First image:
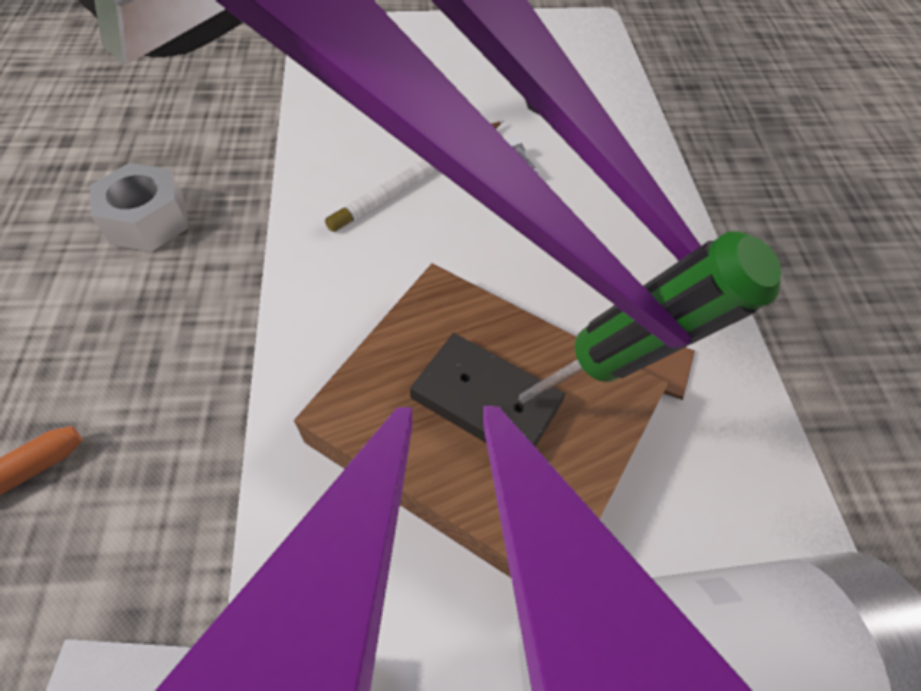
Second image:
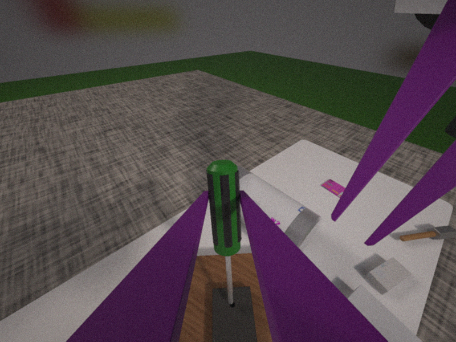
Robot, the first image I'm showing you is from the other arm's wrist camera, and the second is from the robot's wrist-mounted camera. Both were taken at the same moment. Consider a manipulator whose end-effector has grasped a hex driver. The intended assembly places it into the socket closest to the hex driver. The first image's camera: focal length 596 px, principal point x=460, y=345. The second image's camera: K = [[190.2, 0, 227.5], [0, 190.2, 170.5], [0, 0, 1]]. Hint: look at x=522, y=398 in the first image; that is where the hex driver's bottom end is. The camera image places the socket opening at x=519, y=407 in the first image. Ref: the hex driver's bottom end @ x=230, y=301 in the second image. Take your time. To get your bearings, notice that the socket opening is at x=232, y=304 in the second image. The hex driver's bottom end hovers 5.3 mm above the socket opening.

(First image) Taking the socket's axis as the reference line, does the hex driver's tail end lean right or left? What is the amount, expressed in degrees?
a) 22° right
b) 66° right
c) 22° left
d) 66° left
a

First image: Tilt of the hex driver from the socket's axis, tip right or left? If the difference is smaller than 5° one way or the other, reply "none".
left

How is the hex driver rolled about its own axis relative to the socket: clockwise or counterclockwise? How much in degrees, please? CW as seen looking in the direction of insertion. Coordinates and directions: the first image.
Can't tell exactly from this view: probably between 26° clockwise and 10° counterclockwise. I'd look again from closer, or from another side.

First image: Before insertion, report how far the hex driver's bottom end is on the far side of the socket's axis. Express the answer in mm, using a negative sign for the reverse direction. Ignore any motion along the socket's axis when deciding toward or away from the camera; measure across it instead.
1.3

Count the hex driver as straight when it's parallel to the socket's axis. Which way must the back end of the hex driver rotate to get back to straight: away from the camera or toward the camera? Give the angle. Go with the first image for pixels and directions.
Away from the camera, 5°

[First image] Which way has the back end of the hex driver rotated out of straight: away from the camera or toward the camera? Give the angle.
Toward the camera, 5°

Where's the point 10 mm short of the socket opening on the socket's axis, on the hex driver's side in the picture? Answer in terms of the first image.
x=522, y=395

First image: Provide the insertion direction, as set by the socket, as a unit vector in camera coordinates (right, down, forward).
[-0.03, 0.54, 0.84]

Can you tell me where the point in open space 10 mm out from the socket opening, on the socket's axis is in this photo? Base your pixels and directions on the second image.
x=232, y=300

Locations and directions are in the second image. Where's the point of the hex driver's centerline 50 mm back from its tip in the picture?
x=227, y=246

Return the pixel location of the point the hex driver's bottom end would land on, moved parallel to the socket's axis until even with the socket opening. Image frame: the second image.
x=230, y=304

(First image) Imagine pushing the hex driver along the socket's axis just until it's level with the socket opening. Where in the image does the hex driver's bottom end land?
x=521, y=405

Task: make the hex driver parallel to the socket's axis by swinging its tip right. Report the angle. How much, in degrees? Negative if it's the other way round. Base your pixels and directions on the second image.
-5

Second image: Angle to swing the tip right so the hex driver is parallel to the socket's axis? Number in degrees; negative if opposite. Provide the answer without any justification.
-5

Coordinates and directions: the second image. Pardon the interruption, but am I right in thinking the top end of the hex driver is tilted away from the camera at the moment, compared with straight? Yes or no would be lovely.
Yes
